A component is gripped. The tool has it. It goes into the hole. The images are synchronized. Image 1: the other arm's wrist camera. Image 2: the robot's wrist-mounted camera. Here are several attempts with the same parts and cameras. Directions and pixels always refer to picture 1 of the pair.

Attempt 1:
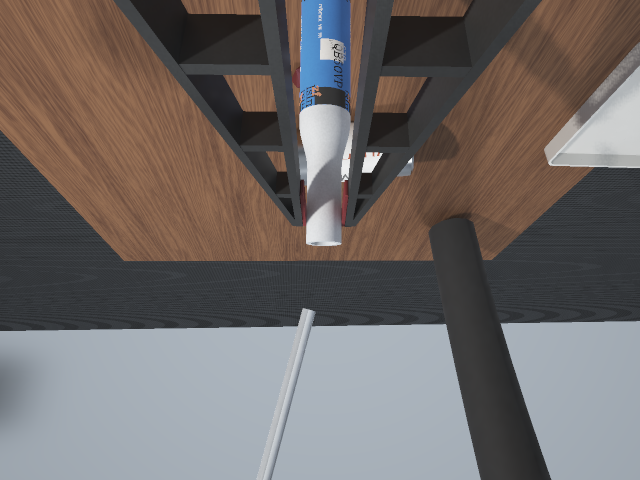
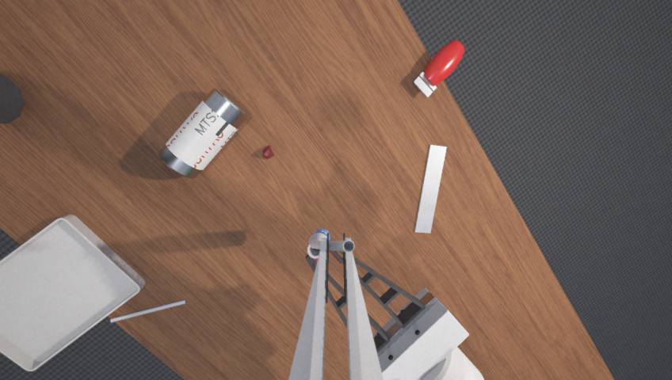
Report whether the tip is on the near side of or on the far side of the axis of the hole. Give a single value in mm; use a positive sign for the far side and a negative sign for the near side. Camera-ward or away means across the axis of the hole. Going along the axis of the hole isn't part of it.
+6

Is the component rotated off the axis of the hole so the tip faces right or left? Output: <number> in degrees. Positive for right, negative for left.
+14

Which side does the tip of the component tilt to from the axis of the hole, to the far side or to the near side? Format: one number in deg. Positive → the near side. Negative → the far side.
-3

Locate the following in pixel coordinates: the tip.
[309, 309]

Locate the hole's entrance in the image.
[323, 243]

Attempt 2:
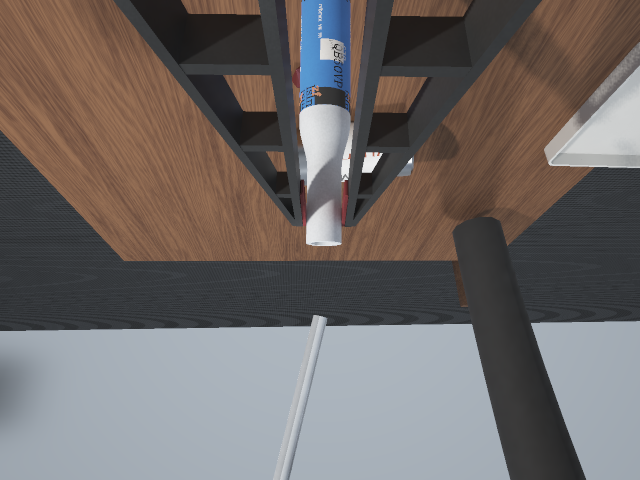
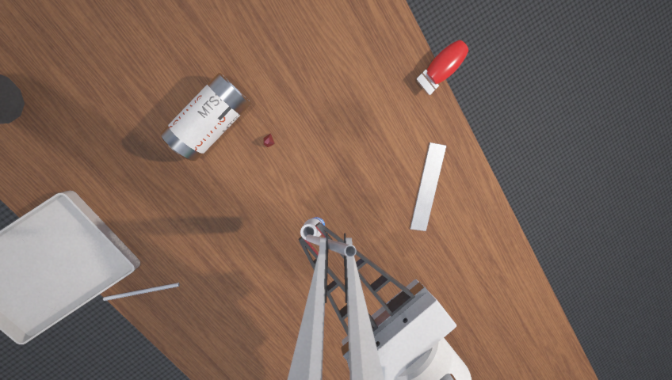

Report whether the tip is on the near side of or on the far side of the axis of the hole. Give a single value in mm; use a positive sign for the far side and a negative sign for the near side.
-4

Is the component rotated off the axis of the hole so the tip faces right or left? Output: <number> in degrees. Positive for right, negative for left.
+13

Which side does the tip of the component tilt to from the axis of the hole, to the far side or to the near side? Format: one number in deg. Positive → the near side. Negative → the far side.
-8

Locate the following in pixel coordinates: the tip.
[320, 316]

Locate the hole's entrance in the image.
[323, 243]

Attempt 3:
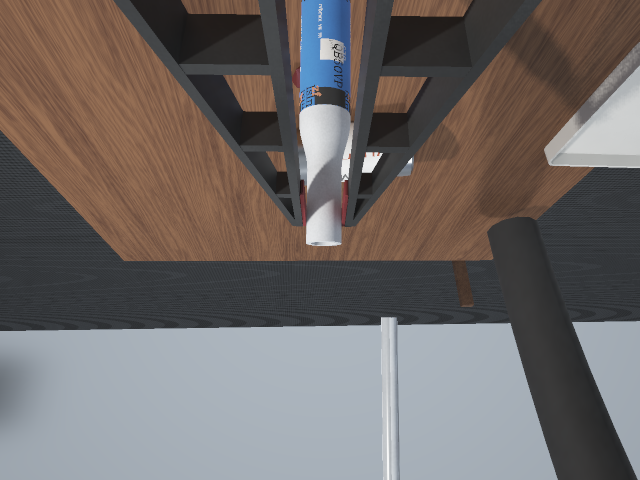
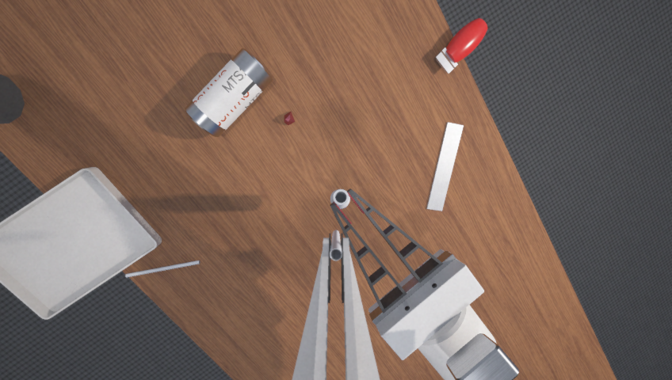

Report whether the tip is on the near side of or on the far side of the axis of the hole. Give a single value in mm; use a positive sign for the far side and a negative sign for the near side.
-19

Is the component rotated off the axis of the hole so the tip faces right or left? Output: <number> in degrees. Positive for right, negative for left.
0

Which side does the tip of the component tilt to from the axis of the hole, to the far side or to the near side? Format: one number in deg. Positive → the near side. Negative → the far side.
0

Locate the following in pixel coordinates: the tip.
[389, 317]

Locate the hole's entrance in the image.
[323, 243]

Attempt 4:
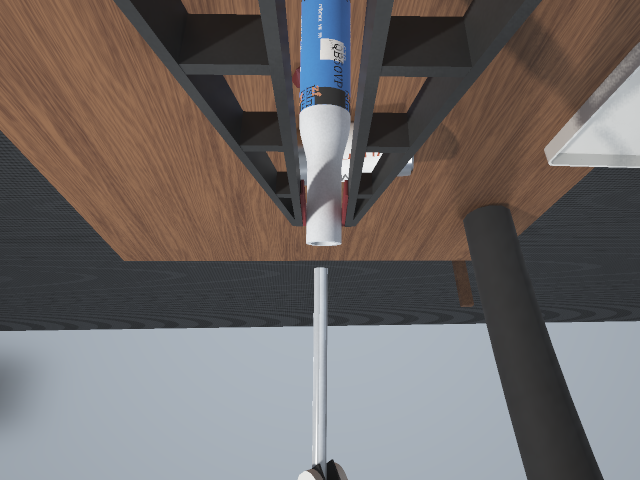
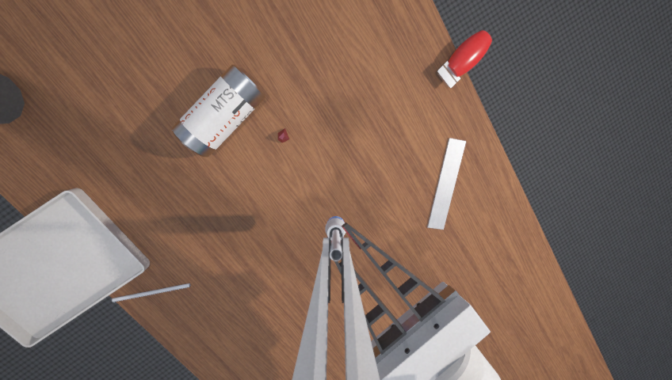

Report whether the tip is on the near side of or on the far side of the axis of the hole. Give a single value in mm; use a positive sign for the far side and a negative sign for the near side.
+1

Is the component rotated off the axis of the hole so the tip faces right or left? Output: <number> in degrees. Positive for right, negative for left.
0

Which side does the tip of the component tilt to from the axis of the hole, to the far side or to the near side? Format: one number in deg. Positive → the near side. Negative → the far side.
0

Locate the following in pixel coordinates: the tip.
[321, 268]

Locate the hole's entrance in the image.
[323, 243]

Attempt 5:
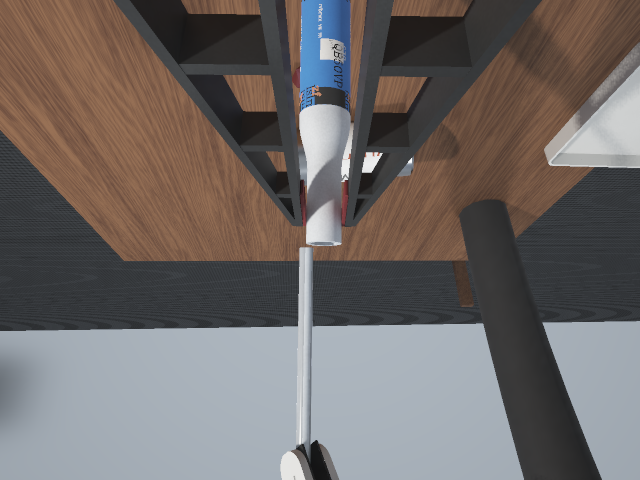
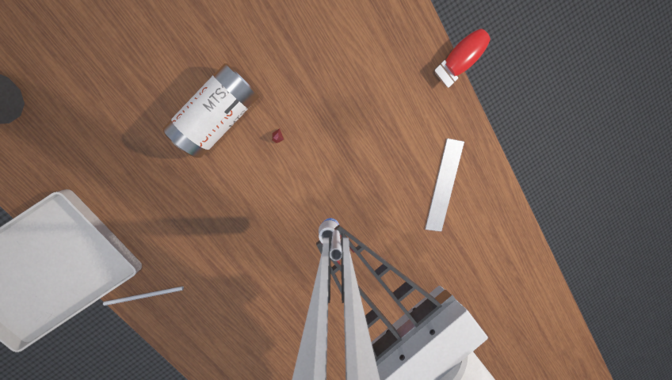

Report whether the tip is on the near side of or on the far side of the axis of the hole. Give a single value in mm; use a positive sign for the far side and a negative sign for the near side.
-2

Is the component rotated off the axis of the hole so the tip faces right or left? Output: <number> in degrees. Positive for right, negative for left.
0

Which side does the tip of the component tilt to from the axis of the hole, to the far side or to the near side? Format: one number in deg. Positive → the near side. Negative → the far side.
0

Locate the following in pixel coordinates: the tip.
[306, 248]

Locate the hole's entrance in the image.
[323, 243]

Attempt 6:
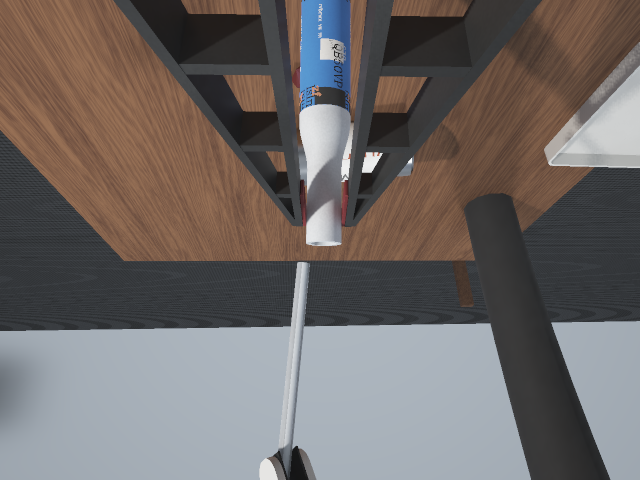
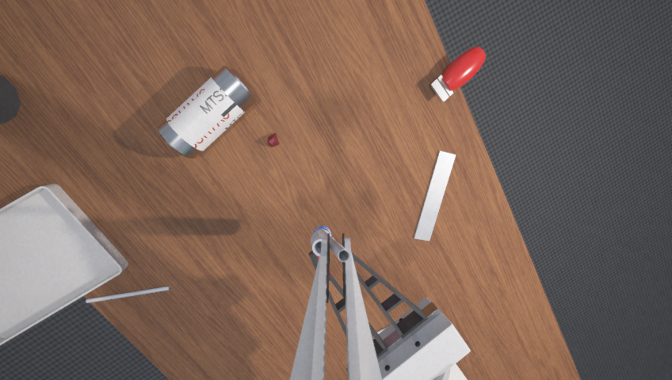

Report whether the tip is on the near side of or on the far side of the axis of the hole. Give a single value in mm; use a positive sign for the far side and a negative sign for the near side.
+11

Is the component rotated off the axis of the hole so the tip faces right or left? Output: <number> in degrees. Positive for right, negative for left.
+5

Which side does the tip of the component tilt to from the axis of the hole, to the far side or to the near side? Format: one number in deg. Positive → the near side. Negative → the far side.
-4

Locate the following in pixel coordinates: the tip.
[303, 263]

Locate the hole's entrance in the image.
[323, 243]
